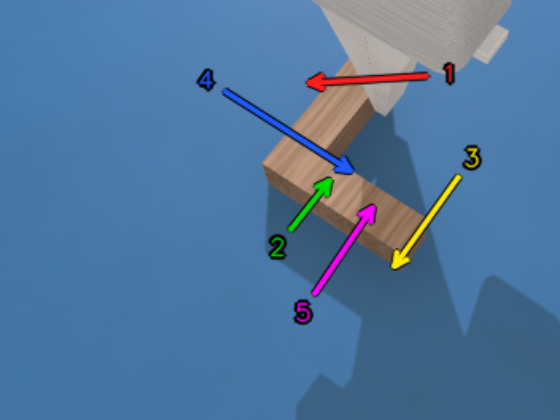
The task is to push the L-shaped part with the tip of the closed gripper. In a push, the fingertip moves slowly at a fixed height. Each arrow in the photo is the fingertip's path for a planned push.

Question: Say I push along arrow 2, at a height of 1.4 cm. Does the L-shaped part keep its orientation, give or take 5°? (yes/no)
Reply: yes
